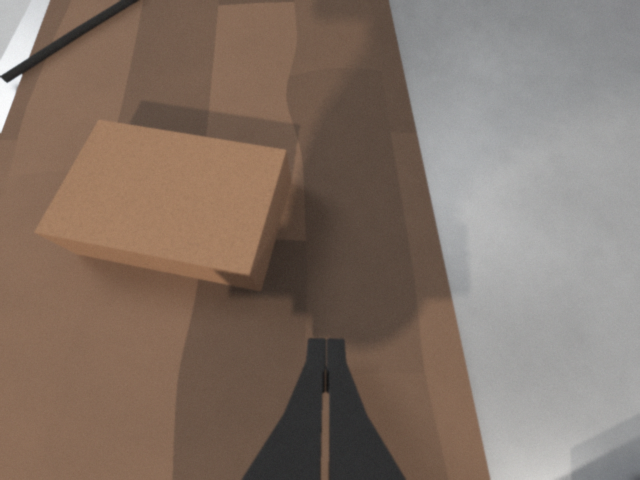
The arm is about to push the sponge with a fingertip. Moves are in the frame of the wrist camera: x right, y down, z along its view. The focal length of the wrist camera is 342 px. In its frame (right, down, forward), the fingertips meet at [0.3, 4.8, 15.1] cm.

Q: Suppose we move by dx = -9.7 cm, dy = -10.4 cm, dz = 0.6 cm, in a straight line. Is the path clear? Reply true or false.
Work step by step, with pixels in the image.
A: Path of the gripper's tip: [326, 349] to [114, 117]
Height above the table: 1.2 cm to 4.9 cm
After 3.7 cm, a finger hits the sponge at [250, 277].
Answer: false

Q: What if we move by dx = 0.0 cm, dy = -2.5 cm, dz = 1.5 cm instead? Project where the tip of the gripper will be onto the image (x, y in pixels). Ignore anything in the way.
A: [325, 286]

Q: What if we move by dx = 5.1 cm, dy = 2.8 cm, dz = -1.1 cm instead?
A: [452, 426]

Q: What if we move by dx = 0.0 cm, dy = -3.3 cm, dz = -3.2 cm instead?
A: [326, 282]
